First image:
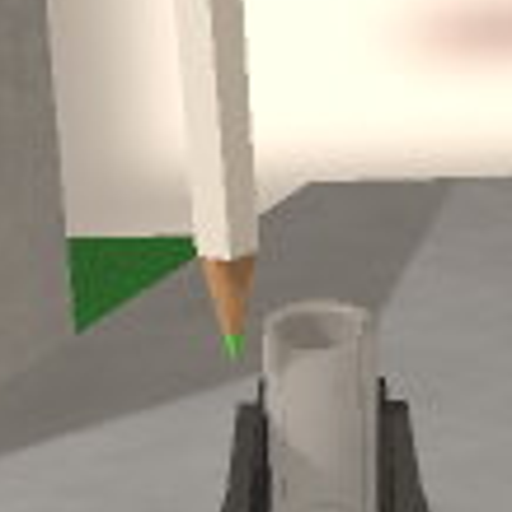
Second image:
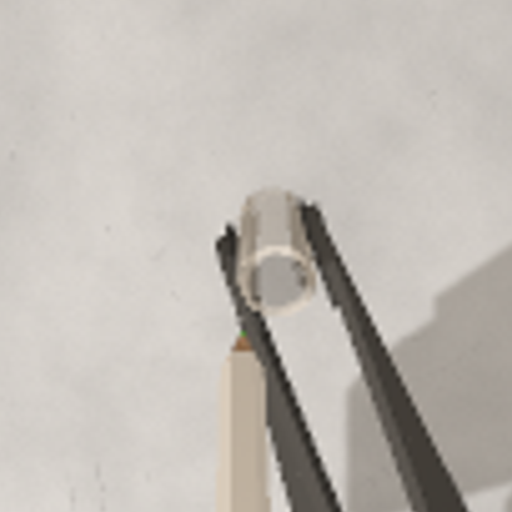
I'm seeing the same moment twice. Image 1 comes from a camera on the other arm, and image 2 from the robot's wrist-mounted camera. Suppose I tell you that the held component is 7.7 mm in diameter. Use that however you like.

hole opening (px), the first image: [319, 325]
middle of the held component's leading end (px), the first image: [235, 356]
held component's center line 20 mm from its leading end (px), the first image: [223, 196]
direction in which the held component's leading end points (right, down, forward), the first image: [0.04, 0.92, 0.39]
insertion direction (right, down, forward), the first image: [0.02, 0.94, 0.35]
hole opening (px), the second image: [277, 281]
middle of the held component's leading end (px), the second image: [241, 333]
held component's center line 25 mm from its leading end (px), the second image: [242, 399]
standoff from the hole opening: 0 mm
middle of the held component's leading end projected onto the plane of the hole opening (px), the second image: [241, 333]
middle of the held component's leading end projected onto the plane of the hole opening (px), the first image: [236, 357]

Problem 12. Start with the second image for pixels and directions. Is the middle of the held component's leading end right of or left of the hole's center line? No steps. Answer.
left

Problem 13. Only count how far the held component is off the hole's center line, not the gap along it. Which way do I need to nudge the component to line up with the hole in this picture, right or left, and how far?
Right, 7 mm

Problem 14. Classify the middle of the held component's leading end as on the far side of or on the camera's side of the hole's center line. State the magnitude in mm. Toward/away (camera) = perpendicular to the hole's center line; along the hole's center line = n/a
10 mm to the far side
